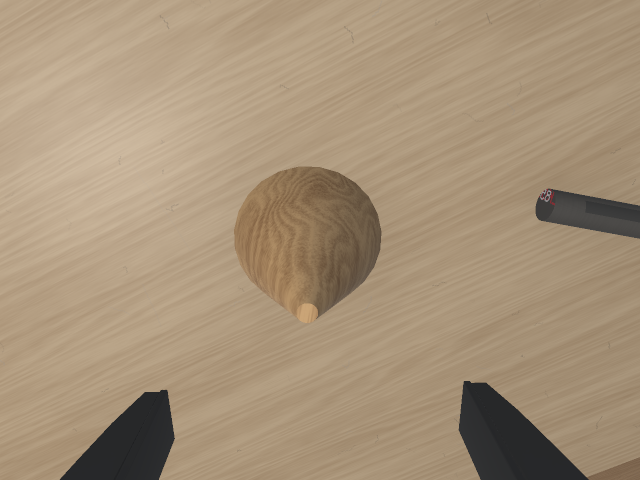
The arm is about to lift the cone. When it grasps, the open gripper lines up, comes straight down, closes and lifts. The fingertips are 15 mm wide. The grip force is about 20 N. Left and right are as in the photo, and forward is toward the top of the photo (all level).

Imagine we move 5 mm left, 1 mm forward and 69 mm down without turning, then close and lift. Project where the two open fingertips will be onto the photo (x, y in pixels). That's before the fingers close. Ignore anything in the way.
(211, 288) and (391, 284)

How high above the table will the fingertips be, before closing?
58 mm

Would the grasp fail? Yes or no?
No
